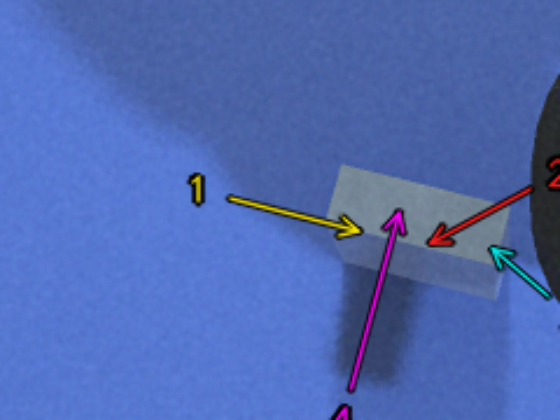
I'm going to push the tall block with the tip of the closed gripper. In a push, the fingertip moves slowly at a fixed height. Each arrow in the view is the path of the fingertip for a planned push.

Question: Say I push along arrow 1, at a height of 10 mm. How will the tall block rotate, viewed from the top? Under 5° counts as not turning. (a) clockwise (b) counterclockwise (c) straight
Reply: c
